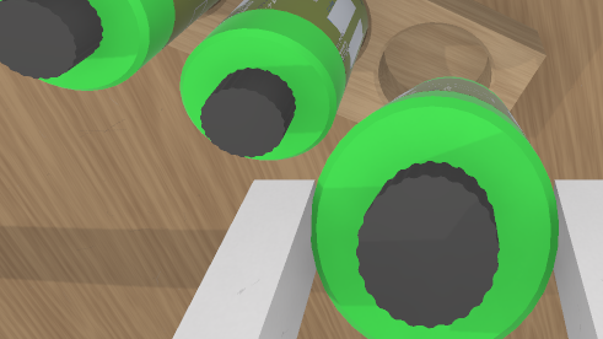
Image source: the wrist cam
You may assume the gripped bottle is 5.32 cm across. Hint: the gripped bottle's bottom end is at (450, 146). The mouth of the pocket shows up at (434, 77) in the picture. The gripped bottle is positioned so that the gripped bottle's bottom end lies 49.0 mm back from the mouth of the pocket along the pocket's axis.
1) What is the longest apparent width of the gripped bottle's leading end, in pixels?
131 px
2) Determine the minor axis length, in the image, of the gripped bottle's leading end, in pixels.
126 px
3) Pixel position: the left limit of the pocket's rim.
(377, 76)
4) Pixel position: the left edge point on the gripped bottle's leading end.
(387, 143)
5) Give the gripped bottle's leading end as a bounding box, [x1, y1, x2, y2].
[387, 82, 513, 212]
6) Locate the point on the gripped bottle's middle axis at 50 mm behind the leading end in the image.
(442, 179)
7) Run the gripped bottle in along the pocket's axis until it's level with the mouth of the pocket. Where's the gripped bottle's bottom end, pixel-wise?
(450, 78)
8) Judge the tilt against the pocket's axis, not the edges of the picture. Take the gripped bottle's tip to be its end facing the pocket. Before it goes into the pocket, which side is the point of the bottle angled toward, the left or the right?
It's angled toward the right.
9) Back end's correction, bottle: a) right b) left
a
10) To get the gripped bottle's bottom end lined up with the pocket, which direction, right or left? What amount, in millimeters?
Left, 7 mm
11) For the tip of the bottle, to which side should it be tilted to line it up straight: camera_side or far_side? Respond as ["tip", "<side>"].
["tip", "camera_side"]
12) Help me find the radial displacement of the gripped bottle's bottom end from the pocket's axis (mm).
7 mm
